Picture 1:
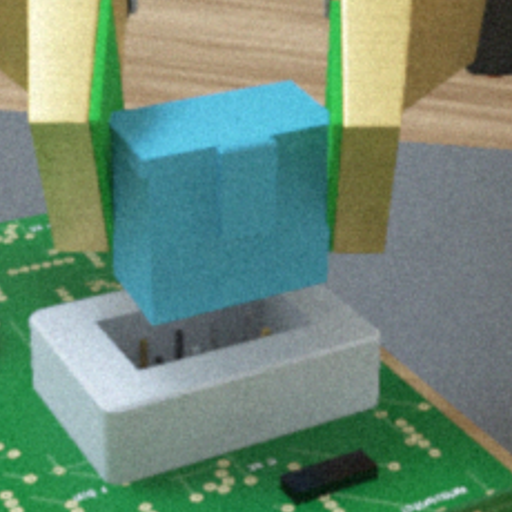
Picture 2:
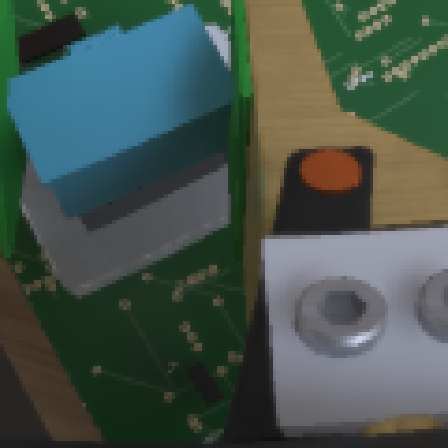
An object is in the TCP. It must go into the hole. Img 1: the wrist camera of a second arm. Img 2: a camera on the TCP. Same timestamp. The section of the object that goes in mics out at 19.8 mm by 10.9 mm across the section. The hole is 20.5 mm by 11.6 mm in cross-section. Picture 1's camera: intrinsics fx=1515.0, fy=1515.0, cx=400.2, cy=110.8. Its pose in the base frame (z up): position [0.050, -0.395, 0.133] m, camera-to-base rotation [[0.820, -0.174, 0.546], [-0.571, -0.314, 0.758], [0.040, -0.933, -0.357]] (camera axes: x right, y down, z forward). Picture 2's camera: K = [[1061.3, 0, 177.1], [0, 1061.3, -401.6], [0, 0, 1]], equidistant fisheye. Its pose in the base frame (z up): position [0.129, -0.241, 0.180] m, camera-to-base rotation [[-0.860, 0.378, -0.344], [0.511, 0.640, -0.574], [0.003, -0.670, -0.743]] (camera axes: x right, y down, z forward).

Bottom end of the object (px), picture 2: (128, 145)
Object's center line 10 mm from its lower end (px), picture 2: (124, 119)
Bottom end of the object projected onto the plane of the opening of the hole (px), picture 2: (129, 154)
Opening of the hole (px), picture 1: (205, 322)
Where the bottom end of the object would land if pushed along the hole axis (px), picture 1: (221, 322)
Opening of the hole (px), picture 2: (144, 153)
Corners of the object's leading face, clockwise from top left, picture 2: (29, 137), (185, 71), (228, 149), (67, 220)

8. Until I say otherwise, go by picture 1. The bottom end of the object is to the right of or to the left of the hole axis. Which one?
Right

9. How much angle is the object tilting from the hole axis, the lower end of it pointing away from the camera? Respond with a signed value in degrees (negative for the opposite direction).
4

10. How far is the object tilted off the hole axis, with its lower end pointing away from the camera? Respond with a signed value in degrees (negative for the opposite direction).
4
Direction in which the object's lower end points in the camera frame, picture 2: [0.00, 0.72, 0.70]

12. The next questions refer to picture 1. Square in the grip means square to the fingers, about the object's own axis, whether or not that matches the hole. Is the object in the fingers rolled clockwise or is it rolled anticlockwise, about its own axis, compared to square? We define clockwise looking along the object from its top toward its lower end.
Anticlockwise
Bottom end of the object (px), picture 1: (221, 280)
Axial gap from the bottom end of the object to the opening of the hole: 5.0 mm
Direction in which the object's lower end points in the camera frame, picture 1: [-0.05, 0.91, 0.41]
